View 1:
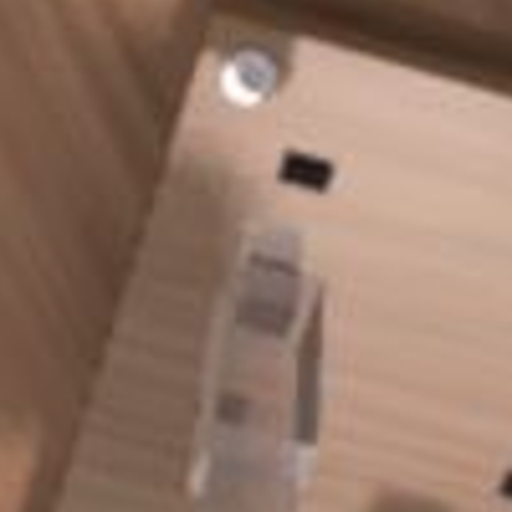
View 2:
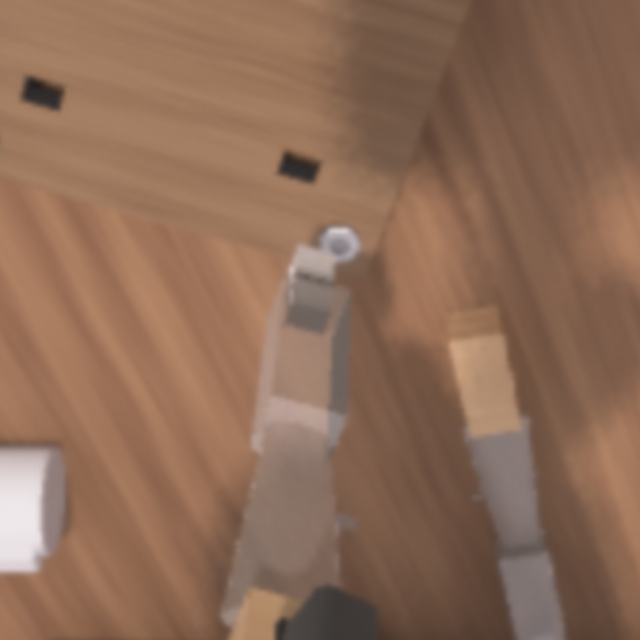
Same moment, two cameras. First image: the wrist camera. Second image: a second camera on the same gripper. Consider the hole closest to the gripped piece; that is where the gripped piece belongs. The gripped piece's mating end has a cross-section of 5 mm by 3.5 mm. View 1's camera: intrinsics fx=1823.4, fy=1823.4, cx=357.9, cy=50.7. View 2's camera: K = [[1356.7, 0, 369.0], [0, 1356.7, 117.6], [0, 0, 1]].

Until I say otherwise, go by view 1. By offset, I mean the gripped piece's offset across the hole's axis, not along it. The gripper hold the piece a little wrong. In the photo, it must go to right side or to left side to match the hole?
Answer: Right side
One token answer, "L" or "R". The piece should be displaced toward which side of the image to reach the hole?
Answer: R
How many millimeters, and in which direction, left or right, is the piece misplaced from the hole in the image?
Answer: 2.9 mm, left
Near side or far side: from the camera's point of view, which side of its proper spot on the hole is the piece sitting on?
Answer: Near side
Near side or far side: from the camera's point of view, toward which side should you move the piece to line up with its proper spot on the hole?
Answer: Far side
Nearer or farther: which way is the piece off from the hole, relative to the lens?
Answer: Nearer
